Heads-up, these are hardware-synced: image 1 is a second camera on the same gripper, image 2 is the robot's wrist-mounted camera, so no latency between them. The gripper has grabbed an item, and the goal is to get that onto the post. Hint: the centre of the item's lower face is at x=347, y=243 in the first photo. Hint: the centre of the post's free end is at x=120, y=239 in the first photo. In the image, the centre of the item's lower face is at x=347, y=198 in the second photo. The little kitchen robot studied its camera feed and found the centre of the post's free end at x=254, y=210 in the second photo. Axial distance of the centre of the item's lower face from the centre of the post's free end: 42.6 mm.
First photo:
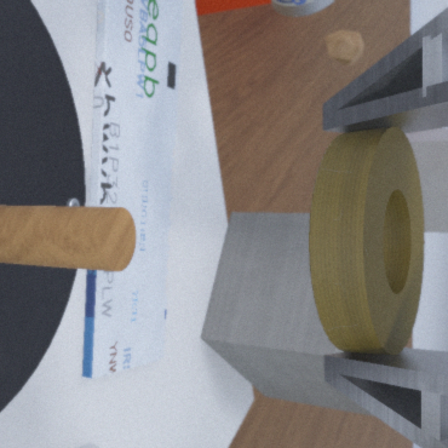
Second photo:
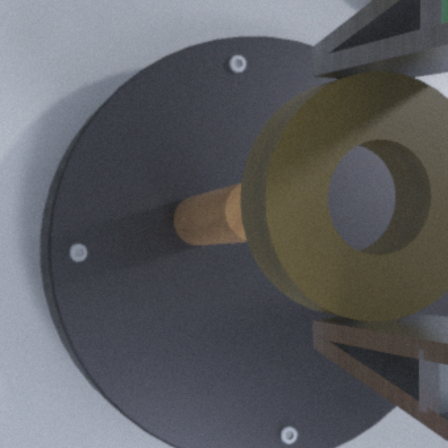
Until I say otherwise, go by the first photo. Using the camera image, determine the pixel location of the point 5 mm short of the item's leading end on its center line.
x=379, y=242
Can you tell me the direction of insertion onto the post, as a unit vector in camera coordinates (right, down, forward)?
[-0.81, -0.08, 0.59]
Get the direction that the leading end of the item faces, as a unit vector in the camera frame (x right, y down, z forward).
[-0.76, -0.02, 0.65]
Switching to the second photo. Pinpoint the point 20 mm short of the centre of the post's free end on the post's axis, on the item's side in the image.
x=299, y=203
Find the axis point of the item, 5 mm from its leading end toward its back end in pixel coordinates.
x=368, y=198
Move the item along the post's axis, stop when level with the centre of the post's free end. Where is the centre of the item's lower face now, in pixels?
x=238, y=216
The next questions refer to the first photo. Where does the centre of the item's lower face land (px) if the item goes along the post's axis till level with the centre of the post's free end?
x=129, y=234
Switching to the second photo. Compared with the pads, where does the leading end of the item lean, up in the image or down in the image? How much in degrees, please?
0 degrees
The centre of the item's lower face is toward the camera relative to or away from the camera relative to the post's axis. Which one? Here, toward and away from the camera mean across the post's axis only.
Toward
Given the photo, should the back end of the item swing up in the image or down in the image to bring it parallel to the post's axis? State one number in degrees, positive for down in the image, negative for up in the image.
-5
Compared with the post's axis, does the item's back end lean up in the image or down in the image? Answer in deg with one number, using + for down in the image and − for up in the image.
+5
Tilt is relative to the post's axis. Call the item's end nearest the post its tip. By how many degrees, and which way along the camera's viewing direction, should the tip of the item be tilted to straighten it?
4° away from the camera
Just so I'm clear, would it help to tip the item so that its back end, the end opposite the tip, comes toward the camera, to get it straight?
Yes
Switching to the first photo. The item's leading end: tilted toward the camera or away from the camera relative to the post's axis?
Away
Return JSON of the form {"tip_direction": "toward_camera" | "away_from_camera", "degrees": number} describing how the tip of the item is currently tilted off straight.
{"tip_direction": "away_from_camera", "degrees": 4}
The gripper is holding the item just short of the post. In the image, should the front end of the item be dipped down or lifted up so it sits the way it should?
up
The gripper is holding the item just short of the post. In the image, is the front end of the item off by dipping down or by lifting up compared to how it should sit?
down
